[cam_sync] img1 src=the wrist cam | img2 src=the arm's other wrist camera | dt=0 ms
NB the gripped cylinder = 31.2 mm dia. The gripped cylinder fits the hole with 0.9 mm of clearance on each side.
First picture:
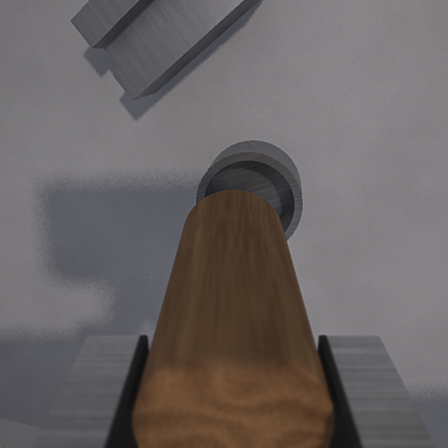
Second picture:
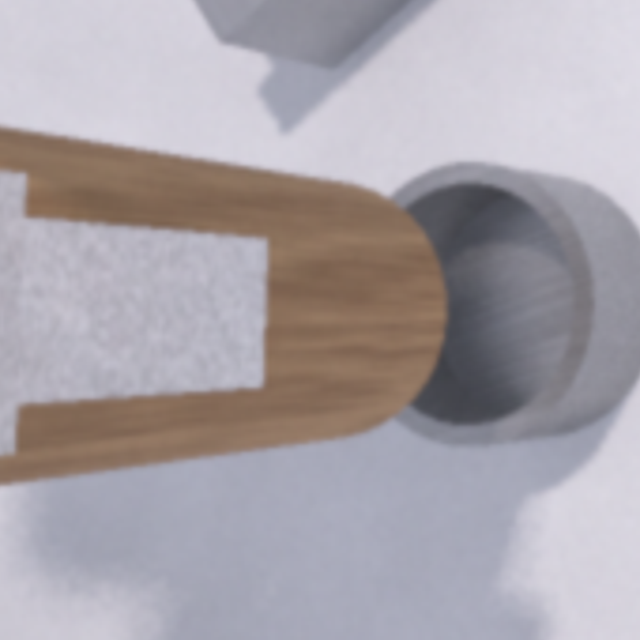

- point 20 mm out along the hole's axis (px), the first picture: (243, 226)

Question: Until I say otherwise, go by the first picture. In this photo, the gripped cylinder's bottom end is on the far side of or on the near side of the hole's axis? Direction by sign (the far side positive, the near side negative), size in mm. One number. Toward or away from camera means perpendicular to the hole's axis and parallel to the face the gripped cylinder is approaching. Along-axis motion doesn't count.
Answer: 1.7
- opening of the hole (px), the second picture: (465, 303)
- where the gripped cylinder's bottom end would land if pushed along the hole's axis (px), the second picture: (449, 311)
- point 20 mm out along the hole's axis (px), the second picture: (384, 301)
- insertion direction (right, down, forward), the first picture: [0.12, -0.46, 0.88]
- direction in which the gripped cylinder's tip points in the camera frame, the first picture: [0.01, -0.46, 0.89]
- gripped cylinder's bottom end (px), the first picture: (233, 239)
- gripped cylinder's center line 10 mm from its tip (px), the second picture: (285, 309)

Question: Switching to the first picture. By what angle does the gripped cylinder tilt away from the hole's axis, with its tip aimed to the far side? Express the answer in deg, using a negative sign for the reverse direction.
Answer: 1.5

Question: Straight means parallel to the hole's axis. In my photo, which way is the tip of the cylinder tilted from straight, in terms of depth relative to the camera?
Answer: Away from the camera
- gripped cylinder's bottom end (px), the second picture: (327, 309)
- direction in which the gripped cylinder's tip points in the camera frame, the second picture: [0.27, 0.05, 0.96]
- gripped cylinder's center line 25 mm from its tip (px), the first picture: (233, 276)
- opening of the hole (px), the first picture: (248, 206)
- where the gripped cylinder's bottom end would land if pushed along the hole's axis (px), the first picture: (241, 209)
